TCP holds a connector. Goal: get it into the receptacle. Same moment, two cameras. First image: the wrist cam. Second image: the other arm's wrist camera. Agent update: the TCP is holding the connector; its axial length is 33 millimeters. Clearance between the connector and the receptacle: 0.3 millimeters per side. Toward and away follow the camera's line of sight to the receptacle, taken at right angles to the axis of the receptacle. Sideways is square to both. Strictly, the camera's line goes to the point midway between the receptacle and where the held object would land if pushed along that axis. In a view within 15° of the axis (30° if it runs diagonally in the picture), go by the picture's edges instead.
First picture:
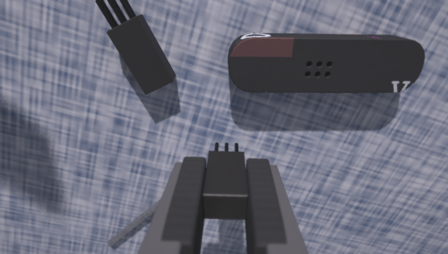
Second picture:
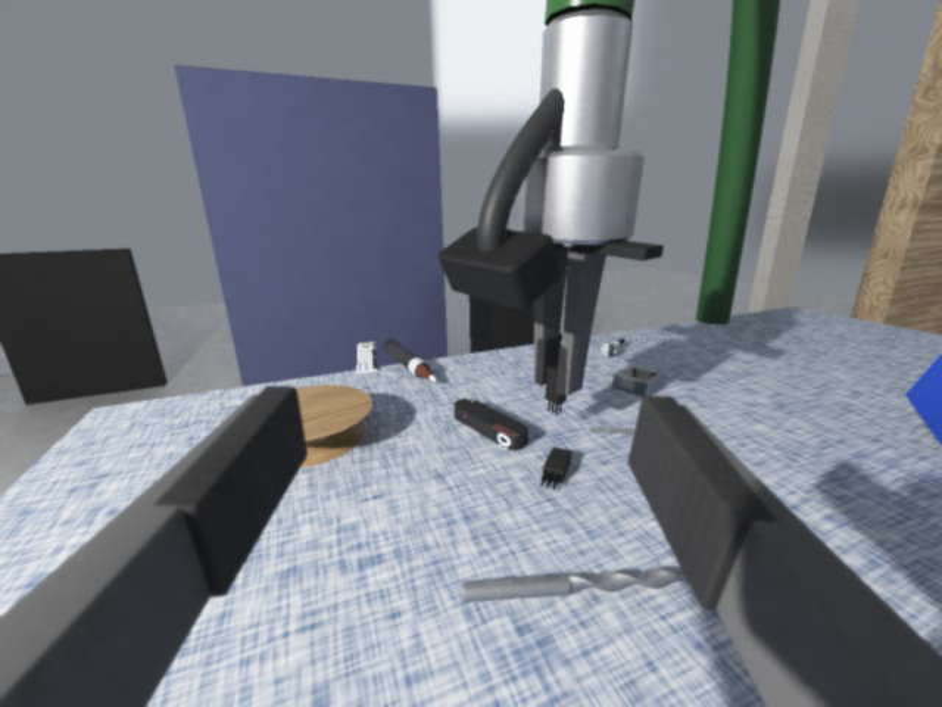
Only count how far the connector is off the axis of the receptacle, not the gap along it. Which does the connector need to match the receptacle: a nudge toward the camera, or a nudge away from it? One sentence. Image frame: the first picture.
It needs a nudge toward the camera.

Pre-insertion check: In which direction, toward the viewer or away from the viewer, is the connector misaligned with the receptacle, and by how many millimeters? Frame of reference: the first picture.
Away from the viewer, 9 mm

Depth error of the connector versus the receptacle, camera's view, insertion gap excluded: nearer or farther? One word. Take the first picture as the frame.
farther

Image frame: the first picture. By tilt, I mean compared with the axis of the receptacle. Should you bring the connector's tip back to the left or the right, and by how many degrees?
The left, 2°

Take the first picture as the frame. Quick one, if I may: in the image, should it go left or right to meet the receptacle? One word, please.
right

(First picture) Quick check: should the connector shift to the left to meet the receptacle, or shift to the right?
It should shift to the right.

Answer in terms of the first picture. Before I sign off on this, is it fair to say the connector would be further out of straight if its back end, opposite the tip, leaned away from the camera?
No

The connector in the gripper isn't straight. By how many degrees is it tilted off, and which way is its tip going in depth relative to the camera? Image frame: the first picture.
3°, tip away from the camera
